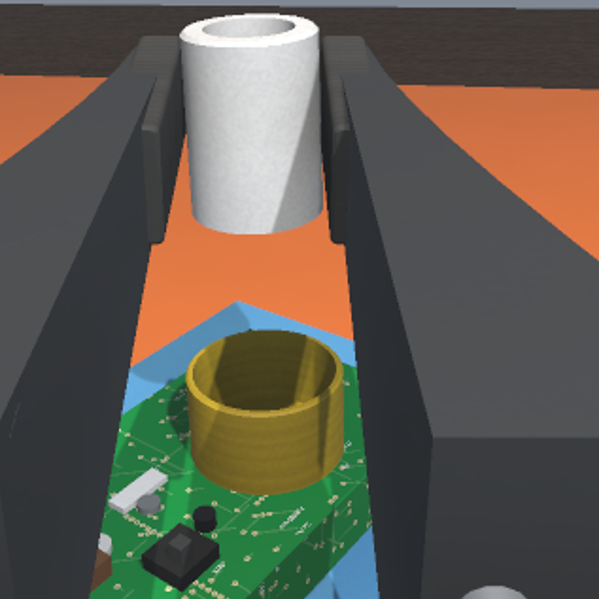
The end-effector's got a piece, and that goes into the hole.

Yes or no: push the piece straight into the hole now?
Yes. It's lined up and straight, so slide it straight in.
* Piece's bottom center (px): (257, 207)
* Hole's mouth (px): (264, 368)
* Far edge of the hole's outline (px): (262, 331)
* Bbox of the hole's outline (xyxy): [192, 331, 336, 410]
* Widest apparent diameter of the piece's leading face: 131 px
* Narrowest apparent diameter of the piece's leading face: 51 px
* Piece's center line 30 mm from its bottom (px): (249, 36)
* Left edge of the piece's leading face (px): (192, 210)
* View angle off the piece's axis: 67°
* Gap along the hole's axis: 31.6 mm
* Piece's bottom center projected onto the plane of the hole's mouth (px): (264, 369)
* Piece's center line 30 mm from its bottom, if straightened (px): (250, 36)
